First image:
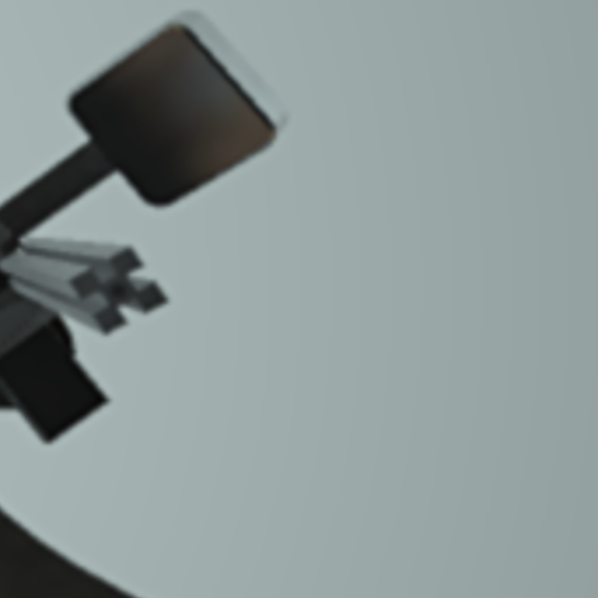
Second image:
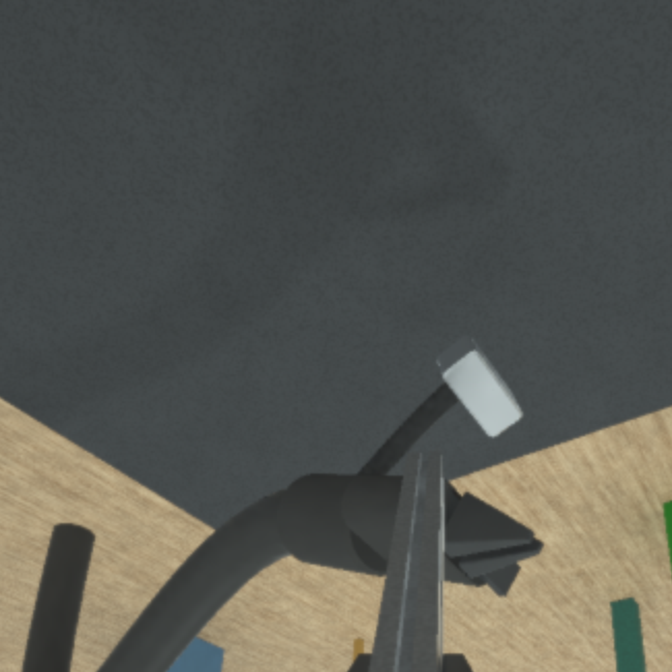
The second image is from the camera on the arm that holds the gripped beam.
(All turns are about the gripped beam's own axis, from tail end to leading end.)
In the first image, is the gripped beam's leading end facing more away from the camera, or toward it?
toward
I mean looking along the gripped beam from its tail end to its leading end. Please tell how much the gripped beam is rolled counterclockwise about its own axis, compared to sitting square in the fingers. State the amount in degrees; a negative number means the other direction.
5.2
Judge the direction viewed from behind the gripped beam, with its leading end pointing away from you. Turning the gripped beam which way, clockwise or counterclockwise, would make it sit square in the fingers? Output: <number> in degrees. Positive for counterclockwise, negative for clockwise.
-5.2
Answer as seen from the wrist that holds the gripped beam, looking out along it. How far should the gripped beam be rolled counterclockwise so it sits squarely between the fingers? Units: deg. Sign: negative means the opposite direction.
-5.2
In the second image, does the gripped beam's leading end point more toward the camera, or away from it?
away
